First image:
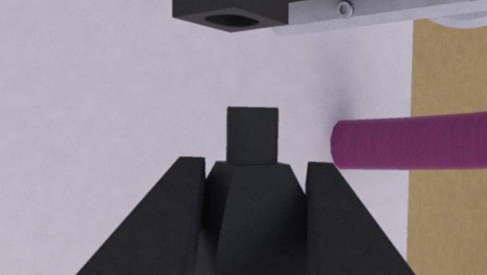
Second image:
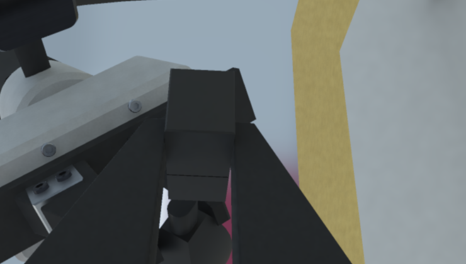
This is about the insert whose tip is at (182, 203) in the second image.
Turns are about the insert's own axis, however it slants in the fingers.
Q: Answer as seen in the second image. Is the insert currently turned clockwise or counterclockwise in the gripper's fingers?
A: Counterclockwise

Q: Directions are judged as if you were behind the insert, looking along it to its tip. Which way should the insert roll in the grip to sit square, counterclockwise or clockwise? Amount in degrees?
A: 25 degrees counterclockwise

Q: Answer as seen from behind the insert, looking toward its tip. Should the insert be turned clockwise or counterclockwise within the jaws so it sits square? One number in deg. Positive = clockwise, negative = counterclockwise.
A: -25

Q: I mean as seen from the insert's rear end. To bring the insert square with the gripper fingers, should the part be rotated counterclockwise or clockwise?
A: Counterclockwise
